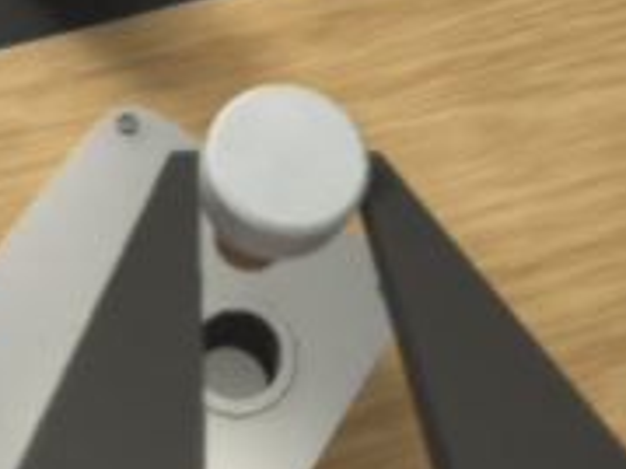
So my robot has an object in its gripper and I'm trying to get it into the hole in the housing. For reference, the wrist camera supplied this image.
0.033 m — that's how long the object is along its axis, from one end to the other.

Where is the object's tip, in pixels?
(248, 237)
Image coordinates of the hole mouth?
(236, 353)
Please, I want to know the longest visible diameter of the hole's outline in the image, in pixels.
93 px
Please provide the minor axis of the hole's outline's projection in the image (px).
90 px
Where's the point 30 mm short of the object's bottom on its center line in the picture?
(285, 164)
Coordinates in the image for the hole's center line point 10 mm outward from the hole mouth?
(239, 341)
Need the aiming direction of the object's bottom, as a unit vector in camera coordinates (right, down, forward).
[-0.11, 0.41, 0.91]
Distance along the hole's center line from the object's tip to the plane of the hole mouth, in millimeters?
Can't tell exactly when looking along the axis: probably 9 to 28 mm. A side view would settle it.
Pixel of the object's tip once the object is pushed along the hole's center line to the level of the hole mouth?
(241, 274)
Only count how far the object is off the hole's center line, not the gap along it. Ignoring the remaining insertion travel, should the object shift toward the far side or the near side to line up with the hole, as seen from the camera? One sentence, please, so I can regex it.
It should shift toward the near side.
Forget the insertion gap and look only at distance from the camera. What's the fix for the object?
Move it toward the camera.
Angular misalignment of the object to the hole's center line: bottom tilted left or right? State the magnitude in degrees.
Left, 6°
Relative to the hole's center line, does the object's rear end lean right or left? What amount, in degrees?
Right, 6°
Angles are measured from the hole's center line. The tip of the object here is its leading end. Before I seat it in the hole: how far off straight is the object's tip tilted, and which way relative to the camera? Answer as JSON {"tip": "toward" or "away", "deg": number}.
{"tip": "toward", "deg": 2}
